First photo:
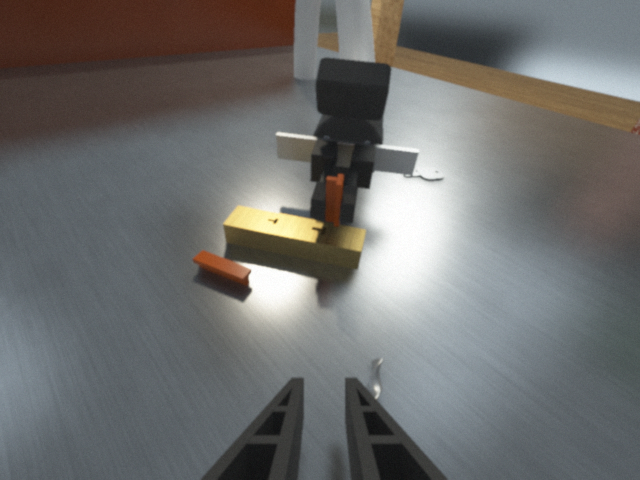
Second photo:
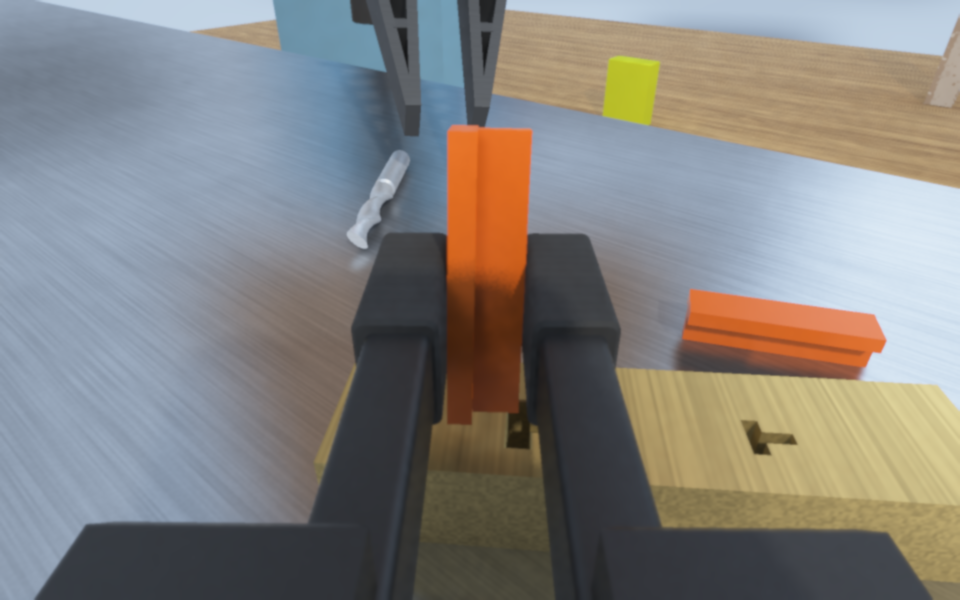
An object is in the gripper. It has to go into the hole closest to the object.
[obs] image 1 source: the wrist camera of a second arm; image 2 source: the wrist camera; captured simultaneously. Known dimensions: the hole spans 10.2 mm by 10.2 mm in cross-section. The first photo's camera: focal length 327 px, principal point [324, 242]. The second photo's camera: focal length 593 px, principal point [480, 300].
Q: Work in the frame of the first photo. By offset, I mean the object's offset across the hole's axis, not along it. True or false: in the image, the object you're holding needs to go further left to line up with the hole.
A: True
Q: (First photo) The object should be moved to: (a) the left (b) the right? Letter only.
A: a
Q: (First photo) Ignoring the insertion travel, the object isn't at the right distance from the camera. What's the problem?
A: It's too far from the camera.
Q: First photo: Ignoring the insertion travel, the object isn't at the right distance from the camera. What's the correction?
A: Bring it closer to the camera.
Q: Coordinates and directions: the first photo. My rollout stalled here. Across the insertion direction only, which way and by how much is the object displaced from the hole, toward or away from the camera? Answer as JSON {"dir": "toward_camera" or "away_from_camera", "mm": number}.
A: {"dir": "away_from_camera", "mm": 3}
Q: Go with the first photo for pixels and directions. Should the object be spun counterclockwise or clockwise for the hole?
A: Clockwise
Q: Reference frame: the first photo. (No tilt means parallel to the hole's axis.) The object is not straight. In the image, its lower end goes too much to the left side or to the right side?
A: right
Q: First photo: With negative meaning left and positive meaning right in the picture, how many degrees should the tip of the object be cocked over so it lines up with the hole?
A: -2.4°
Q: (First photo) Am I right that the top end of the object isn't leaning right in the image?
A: Yes
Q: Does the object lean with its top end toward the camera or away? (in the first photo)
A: toward
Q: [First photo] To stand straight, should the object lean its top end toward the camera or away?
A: away
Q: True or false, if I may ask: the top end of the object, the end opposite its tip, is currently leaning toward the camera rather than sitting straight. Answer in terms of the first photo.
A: True
